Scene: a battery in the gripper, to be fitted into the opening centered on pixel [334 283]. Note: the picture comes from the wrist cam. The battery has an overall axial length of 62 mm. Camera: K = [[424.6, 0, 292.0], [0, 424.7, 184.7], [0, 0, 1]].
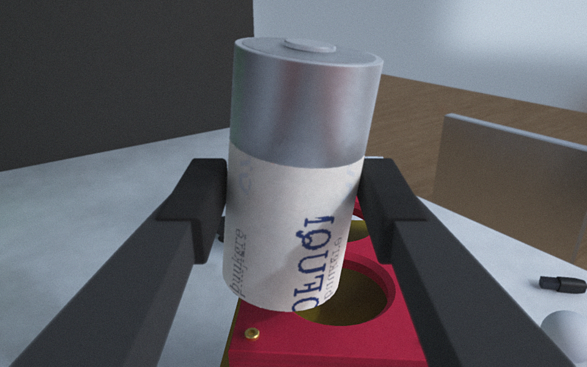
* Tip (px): [281, 271]
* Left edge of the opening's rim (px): [281, 281]
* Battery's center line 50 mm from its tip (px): [303, 97]
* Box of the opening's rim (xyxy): [281, 253, 389, 320]
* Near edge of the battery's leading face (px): [276, 312]
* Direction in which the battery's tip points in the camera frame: [-0.11, 0.89, 0.43]
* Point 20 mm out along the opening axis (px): [337, 229]
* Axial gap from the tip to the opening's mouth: 13.4 mm
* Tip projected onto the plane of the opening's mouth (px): [281, 308]
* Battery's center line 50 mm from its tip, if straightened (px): [278, 95]

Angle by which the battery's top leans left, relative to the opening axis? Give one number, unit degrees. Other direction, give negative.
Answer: -7

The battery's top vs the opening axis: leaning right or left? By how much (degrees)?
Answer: Right, 7 degrees

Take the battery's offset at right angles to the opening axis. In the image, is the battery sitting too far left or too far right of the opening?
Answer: Left

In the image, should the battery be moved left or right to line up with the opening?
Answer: Right

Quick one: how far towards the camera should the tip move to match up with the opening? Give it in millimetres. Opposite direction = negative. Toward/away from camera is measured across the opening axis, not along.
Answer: -12.9
